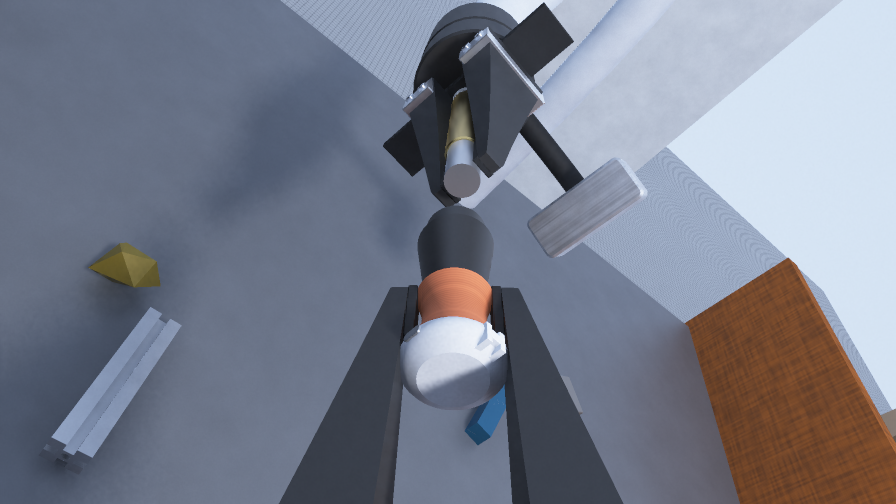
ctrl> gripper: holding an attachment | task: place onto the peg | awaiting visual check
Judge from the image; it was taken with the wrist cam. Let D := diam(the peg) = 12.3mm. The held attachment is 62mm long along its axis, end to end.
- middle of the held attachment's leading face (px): (455, 231)
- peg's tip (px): (462, 181)
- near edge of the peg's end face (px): (463, 163)
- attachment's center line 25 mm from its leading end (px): (455, 280)
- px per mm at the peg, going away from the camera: 2.8
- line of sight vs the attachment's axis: 30°
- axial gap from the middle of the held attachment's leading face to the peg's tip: 32 mm
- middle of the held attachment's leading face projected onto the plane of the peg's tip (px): (459, 189)
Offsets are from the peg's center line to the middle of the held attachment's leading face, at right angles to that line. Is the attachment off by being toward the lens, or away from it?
Away from the lens, 3 mm.
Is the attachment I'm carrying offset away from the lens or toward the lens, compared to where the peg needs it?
It's offset away from the lens.
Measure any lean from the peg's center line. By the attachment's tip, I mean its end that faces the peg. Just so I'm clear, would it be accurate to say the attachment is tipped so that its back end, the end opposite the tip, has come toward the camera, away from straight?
No
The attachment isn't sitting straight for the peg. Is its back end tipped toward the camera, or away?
Away
